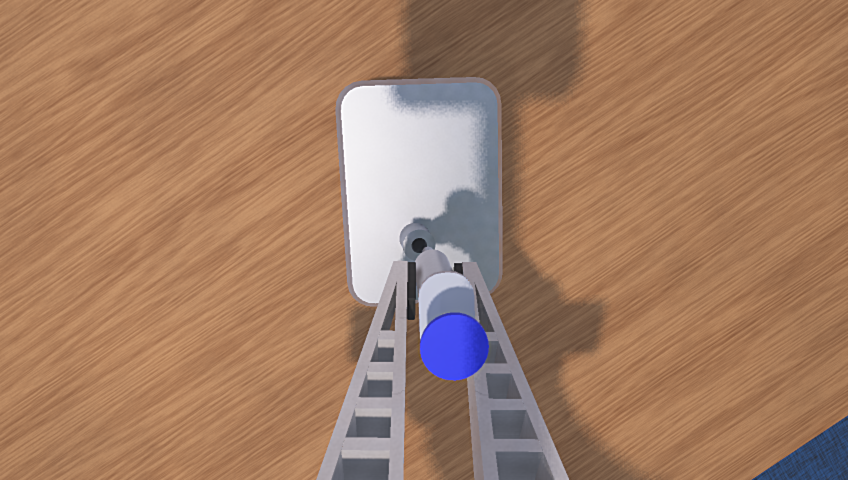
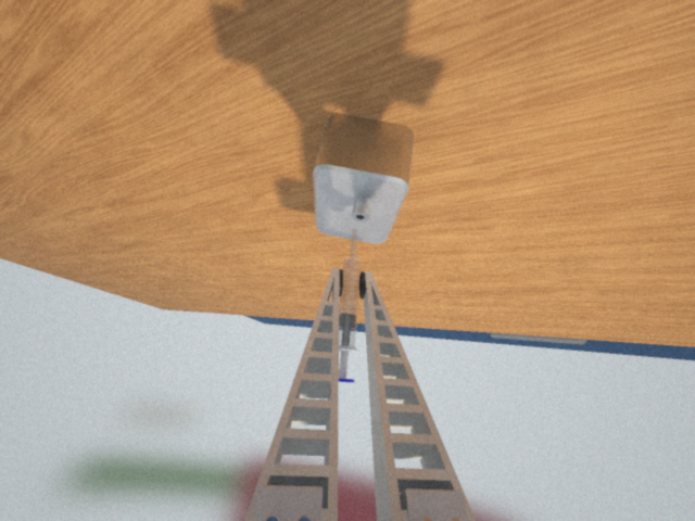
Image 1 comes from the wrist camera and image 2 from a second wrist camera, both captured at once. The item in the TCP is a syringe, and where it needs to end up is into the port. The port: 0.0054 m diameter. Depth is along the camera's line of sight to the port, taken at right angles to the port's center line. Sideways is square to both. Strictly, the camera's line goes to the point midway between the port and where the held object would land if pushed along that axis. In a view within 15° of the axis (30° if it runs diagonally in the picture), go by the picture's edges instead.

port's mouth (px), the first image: (419, 245)
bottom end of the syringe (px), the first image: (428, 252)
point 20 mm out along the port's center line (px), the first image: (427, 259)
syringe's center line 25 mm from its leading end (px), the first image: (432, 269)
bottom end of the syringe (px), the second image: (355, 230)
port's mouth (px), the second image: (360, 217)
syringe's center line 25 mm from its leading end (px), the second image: (351, 267)
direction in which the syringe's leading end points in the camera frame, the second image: [0.09, -0.92, 0.37]
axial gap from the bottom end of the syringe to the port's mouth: 10.3 mm
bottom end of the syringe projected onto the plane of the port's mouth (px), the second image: (357, 216)
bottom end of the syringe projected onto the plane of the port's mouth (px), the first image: (423, 245)

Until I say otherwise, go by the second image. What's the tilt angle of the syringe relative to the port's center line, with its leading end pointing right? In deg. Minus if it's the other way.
-5

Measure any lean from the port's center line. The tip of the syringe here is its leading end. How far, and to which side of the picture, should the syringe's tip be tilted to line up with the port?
5° to the right

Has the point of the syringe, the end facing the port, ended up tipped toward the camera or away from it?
Toward the camera

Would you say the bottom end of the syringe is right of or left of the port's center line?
left

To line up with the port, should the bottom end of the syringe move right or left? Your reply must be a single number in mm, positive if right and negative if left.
1.5
